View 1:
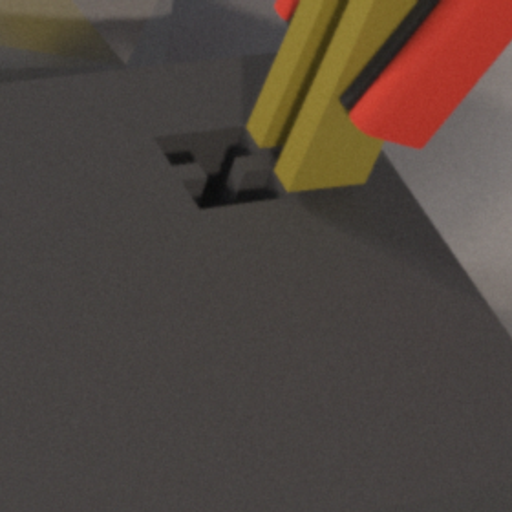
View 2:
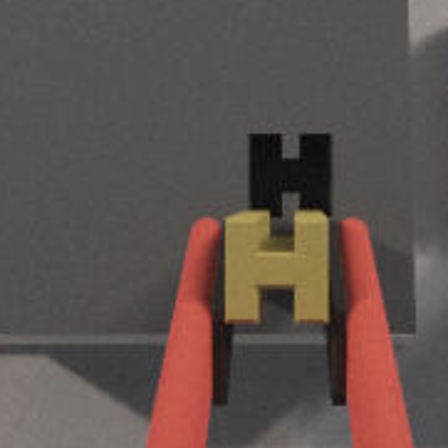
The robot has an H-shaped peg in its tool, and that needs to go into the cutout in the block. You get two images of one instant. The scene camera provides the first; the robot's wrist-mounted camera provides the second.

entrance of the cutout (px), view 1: [221, 167]
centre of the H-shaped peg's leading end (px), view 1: [304, 157]
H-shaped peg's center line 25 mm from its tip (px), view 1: [367, 19]
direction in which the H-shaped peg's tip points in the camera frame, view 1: [-0.36, 0.64, 0.68]
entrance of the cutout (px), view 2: [290, 175]
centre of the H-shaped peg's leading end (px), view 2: [283, 249]
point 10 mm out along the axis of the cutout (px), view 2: [291, 172]
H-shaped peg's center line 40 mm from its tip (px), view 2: [277, 267]
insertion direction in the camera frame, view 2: [0.00, 0.18, 0.98]
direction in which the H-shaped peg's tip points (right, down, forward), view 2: [0.02, 0.15, 0.99]
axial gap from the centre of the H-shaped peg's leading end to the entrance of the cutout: 1.0 mm
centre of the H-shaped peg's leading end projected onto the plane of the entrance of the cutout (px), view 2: [282, 249]
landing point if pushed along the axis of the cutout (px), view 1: [302, 163]
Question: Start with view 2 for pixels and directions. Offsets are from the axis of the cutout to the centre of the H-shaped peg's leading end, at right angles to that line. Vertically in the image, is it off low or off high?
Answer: Low
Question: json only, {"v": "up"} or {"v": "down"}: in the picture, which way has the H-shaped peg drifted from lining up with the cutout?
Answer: {"v": "down"}
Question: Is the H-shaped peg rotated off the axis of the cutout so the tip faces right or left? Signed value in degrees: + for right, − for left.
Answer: 1
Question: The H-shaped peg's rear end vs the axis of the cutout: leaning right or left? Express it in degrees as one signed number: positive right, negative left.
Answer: -1
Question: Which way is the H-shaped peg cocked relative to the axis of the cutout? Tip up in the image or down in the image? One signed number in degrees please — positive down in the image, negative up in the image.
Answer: -2
